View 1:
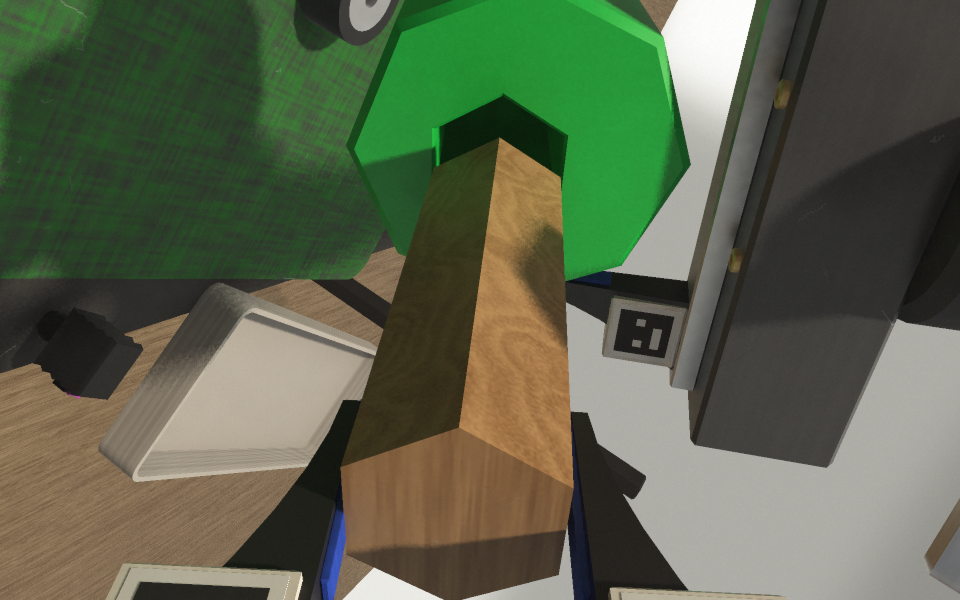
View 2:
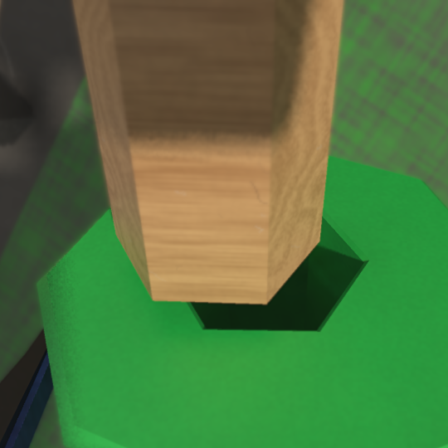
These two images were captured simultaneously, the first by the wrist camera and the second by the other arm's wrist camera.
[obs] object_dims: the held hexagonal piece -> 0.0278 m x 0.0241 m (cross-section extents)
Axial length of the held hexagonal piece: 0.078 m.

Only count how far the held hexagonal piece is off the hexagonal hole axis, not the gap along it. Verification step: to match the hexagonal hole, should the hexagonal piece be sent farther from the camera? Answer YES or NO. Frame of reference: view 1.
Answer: NO
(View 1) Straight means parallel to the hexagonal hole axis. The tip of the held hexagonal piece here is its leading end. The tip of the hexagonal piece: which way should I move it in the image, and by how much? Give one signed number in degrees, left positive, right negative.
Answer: 3°
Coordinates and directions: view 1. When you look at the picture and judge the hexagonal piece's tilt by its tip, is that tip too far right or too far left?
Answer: The tip is too far right.
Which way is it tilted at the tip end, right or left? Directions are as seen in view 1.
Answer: right
